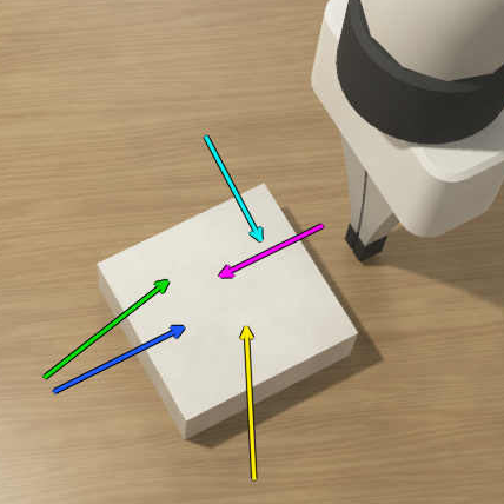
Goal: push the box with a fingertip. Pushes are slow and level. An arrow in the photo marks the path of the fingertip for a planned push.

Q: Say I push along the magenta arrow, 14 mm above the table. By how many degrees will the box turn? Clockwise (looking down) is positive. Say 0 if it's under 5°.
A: -14
